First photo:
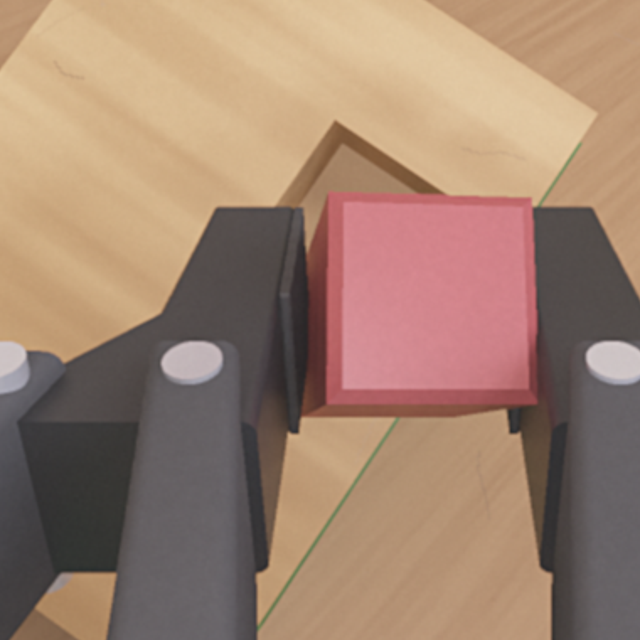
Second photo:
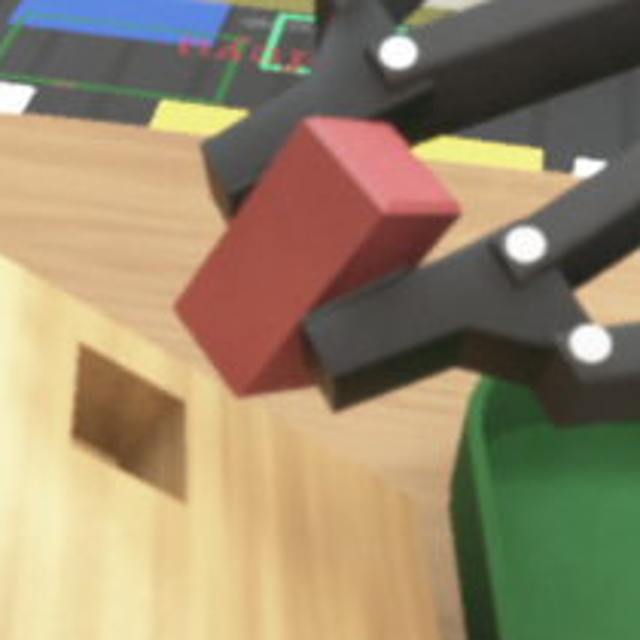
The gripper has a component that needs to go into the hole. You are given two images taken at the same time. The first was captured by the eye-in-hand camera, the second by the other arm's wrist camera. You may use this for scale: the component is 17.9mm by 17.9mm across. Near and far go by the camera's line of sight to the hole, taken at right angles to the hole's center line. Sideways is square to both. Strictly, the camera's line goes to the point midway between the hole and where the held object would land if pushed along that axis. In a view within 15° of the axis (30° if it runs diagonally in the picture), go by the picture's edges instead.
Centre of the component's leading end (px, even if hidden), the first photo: x=377, y=340
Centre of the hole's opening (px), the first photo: x=355, y=225
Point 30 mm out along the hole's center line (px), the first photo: x=342, y=194
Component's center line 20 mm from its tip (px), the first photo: x=403, y=320
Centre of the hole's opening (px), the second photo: x=131, y=421
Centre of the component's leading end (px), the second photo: x=241, y=352
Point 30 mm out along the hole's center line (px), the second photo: x=272, y=299
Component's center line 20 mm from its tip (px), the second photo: x=316, y=255
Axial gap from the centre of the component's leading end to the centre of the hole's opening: 12.5 mm
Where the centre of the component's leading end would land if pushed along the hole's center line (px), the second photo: x=188, y=398
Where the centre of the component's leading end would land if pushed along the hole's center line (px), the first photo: x=380, y=340

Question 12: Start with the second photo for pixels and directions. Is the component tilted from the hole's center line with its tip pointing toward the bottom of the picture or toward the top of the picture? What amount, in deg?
10° down

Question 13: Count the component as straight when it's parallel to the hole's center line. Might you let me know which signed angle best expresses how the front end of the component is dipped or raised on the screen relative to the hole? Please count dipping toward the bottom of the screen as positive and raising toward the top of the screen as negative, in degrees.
+10°

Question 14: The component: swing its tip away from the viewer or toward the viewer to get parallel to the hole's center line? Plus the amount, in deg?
2° toward

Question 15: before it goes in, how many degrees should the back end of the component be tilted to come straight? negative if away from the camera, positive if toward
-2°

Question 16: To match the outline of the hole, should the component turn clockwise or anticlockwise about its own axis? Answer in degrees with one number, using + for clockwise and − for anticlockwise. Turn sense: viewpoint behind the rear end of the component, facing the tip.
+34

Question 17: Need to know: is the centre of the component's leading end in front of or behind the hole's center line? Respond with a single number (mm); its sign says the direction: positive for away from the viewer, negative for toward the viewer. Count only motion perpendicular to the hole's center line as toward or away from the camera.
+15.1

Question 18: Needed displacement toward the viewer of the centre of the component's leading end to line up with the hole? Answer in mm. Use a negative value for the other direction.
+15.1

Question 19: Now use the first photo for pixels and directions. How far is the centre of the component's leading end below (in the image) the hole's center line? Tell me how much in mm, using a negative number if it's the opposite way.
+15.0
